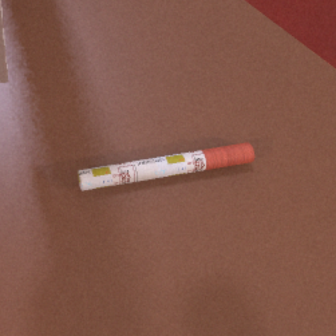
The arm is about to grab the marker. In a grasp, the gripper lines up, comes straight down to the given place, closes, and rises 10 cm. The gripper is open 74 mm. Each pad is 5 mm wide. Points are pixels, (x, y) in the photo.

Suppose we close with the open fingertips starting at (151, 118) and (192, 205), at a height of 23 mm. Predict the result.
The fingers miss it, and close on air.
